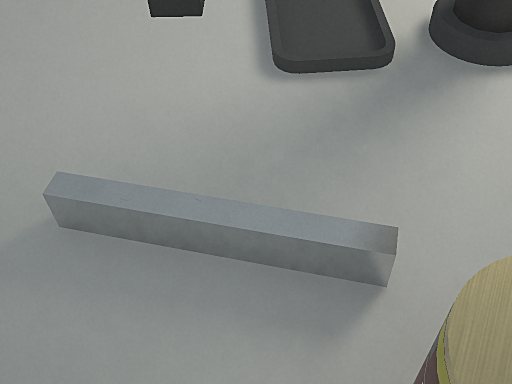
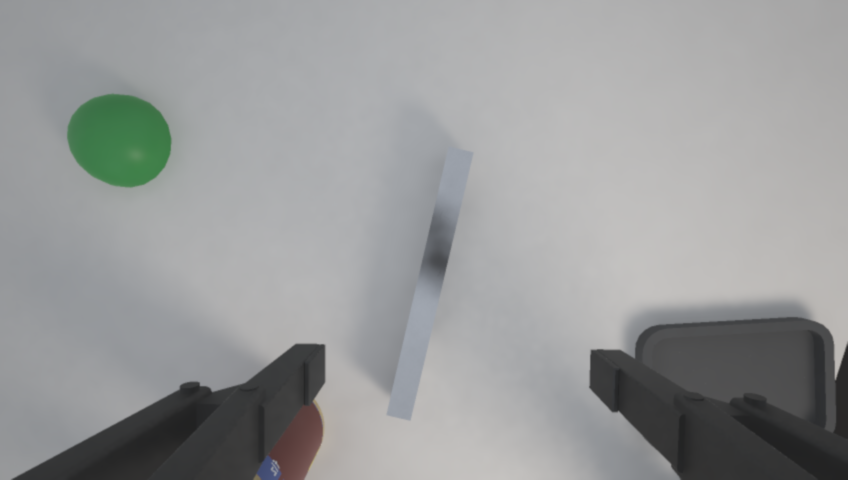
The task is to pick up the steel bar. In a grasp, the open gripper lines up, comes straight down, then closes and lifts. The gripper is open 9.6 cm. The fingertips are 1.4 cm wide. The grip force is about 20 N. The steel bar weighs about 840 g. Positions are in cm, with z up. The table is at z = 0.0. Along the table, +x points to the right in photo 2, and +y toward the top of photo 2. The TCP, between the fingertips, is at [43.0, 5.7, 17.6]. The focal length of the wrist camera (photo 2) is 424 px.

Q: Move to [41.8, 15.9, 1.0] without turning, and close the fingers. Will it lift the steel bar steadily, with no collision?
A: No

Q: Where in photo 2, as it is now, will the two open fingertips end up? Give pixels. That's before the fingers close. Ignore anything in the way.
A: [364, 154] and [492, 155]
